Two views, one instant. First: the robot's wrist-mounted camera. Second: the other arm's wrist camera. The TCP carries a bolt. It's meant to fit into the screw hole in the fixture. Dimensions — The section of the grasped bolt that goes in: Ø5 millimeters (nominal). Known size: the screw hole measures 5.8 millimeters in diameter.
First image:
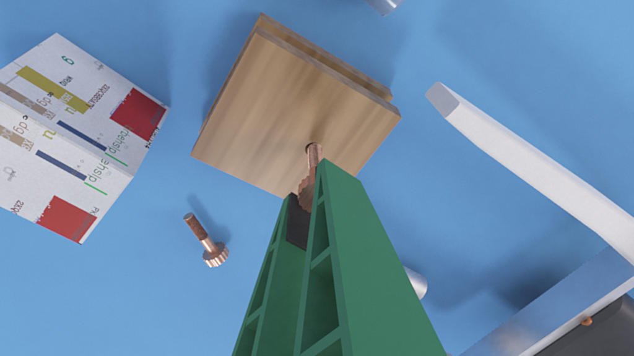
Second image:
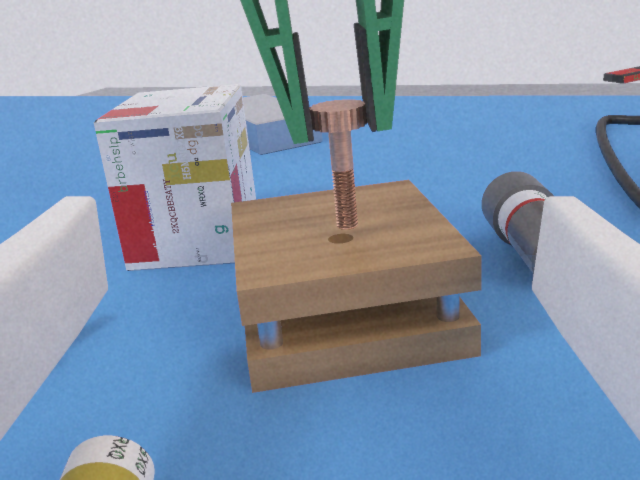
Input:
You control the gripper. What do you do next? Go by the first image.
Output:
Move the bolt 0.7 mm left and 1.7 mm to the far side. Then slide it straight in.
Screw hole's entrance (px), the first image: (313, 149)
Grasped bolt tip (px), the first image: (315, 149)
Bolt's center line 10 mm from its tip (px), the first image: (316, 165)
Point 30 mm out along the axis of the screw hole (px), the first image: (315, 201)
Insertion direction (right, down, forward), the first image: [-0.03, -0.57, 0.82]
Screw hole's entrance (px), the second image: (340, 238)
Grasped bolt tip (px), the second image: (347, 225)
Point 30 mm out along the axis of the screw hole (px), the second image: (329, 107)
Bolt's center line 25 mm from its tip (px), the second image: (338, 117)
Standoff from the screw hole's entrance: 2.7 mm
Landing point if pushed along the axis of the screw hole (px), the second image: (348, 236)
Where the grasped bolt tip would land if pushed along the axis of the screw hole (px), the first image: (314, 145)
